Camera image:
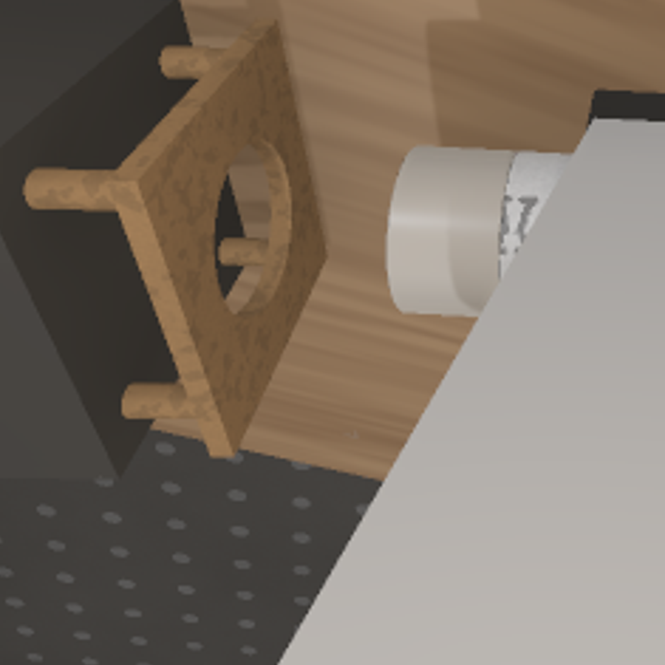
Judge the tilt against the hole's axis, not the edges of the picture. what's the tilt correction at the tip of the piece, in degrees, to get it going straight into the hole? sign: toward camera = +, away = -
+3.0°
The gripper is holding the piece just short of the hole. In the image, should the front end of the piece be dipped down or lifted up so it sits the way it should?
down
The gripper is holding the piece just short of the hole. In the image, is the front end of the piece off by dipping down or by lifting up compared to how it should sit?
up
